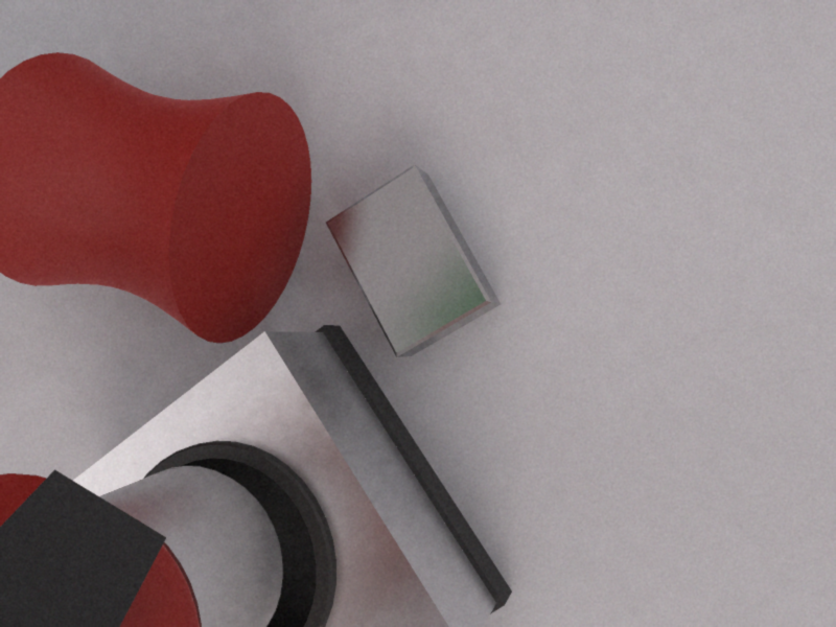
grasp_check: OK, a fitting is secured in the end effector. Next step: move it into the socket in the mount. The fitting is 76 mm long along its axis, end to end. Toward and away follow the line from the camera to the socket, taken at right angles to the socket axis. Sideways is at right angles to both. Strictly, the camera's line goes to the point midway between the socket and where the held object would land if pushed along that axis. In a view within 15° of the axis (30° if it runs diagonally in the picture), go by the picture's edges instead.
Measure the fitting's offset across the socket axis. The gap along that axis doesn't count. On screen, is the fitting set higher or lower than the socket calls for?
higher
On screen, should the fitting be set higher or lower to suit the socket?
lower
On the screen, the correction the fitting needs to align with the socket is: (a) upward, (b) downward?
(b) downward
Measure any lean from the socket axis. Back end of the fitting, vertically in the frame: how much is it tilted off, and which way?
4°, down
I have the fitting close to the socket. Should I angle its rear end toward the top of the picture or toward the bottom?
Top
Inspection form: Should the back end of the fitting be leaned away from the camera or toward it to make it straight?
The back end should be leaned 3° toward the camera.
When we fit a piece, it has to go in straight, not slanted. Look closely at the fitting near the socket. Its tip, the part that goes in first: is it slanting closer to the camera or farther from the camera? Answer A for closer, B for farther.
A
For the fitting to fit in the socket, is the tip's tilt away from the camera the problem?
No
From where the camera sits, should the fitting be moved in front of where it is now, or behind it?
in front
